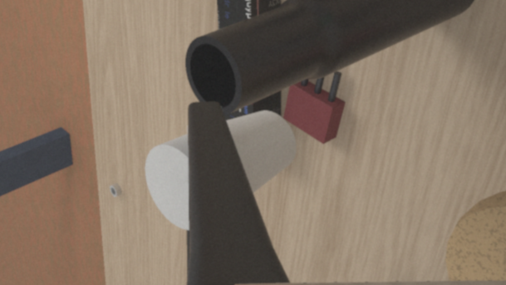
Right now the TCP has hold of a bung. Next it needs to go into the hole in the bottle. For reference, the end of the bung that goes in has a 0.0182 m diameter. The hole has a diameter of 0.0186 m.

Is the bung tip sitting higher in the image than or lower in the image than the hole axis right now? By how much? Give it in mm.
21 mm lower
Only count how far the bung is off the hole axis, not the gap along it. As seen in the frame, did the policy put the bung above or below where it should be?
Below
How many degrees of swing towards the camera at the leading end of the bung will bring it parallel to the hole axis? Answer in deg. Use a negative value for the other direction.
5
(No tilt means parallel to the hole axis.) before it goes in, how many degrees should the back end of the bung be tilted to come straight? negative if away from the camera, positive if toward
-5°
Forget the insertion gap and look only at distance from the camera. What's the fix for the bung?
Move it away from the camera.
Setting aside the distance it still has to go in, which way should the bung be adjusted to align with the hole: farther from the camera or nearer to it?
Farther
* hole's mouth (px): (212, 76)
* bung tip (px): (271, 139)
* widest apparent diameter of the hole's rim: 67 px
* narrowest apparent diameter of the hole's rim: 41 px
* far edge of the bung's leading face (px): (251, 146)
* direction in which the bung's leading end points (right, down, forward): [0.78, -0.32, 0.54]
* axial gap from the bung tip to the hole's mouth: 9 mm
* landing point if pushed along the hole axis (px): (296, 127)
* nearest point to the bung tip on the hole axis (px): (187, 86)
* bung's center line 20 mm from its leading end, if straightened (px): (207, 171)
